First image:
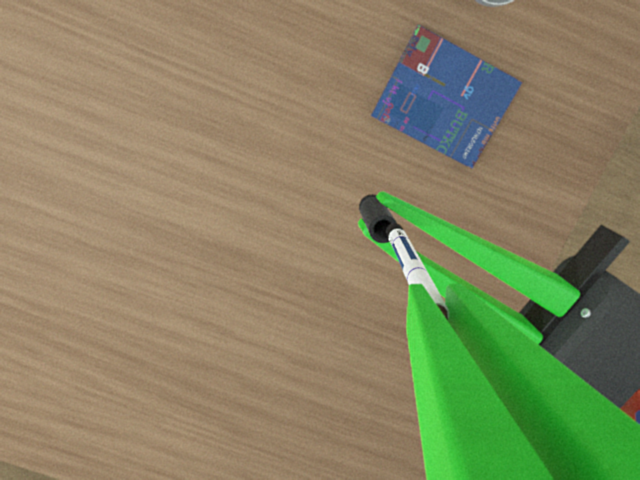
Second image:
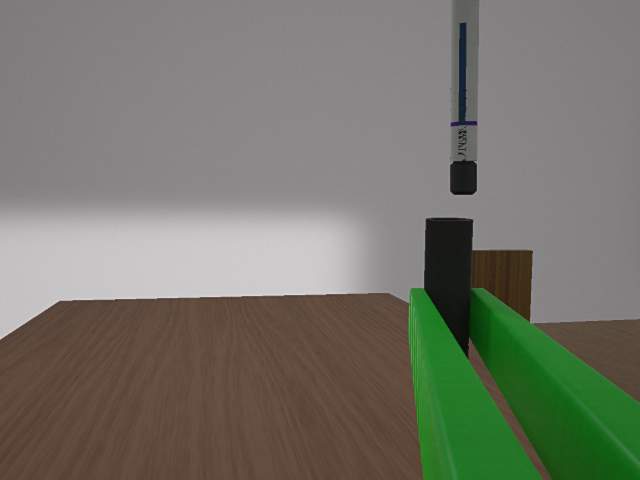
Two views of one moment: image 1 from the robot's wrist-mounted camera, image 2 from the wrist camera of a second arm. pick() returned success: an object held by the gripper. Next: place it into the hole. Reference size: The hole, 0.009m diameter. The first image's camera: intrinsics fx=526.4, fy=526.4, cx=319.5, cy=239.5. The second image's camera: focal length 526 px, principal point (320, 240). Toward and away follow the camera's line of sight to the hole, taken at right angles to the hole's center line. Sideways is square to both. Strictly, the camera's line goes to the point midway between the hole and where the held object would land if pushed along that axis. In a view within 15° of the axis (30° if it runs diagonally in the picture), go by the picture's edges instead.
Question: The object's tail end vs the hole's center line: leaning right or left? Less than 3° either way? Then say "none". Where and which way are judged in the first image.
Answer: none
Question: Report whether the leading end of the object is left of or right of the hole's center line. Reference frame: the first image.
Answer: right
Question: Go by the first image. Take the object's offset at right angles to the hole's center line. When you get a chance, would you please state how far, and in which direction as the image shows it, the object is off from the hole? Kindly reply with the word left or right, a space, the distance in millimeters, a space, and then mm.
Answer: right 3.7 mm
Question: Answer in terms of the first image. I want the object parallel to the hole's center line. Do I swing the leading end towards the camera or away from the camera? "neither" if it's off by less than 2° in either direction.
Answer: neither
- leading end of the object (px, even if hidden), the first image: (394, 230)
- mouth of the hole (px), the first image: (383, 229)
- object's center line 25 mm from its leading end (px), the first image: (403, 249)
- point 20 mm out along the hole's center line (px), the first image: (391, 243)
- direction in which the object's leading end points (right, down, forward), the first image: [-0.02, -0.32, 0.95]
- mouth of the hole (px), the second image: (449, 219)
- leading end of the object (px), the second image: (463, 194)
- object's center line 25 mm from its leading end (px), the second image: (464, 102)
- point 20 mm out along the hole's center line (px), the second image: (451, 147)
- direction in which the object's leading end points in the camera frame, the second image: [0.02, 0.99, 0.11]
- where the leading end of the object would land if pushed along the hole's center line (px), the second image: (462, 219)
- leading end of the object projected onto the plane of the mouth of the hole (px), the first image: (391, 225)
